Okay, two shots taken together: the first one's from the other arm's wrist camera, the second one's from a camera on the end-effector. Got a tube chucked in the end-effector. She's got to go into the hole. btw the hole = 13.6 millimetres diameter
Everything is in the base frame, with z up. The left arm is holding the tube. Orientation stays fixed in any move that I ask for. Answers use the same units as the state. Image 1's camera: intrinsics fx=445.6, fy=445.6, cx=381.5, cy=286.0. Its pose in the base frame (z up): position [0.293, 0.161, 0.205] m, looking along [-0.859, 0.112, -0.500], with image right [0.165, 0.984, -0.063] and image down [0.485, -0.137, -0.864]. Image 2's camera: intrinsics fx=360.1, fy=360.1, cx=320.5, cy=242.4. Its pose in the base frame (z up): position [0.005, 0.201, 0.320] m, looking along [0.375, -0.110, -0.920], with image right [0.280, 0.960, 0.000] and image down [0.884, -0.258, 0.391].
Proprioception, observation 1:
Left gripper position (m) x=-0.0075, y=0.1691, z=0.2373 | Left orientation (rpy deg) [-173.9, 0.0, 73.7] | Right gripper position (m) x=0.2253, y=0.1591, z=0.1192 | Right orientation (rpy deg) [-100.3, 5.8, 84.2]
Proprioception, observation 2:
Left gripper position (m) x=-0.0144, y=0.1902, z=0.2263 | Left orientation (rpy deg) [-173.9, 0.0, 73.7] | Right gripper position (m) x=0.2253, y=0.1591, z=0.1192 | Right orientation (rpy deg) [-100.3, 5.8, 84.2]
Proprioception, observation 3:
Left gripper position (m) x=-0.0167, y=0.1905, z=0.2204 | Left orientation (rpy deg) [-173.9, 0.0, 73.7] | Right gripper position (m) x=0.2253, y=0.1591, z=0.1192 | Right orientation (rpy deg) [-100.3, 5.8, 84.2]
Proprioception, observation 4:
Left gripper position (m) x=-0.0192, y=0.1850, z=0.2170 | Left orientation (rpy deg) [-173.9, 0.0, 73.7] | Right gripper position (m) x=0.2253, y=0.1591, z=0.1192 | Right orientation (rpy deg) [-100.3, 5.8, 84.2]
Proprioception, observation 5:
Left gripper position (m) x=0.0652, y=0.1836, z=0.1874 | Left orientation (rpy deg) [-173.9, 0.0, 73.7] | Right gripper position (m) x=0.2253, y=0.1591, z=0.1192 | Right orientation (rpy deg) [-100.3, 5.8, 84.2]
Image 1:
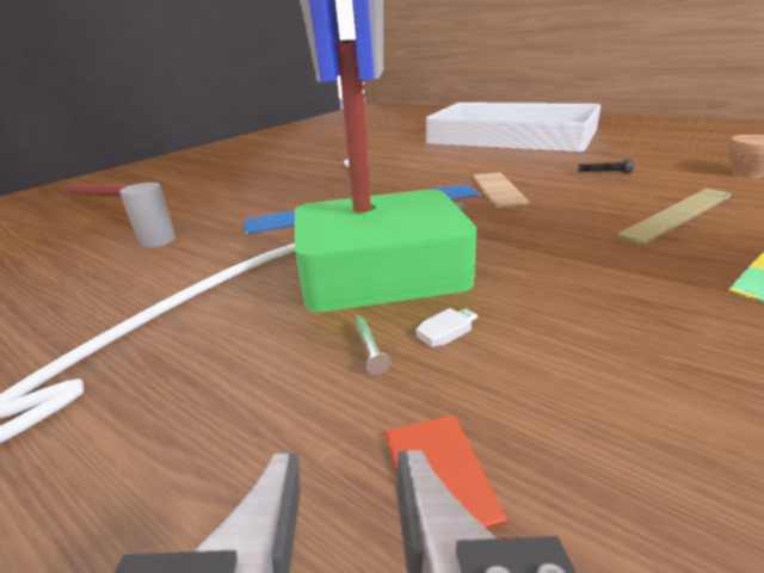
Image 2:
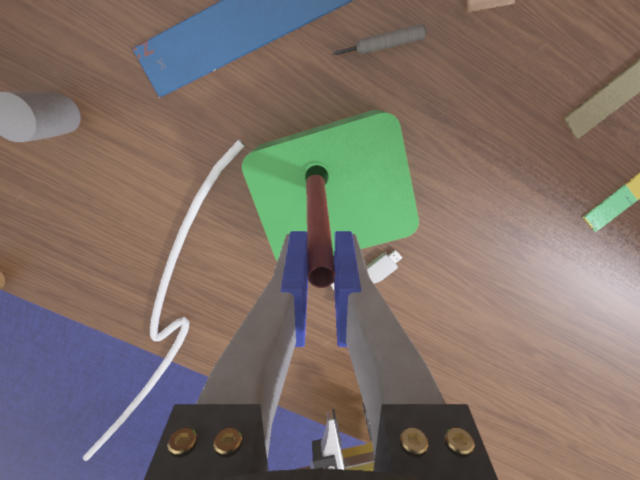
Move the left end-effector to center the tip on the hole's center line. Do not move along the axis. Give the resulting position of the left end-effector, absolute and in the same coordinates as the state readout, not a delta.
x=0.0620, y=0.1854, z=0.1874
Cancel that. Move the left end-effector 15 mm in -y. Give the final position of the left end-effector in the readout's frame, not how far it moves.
x=0.0652, y=0.1686, z=0.1874
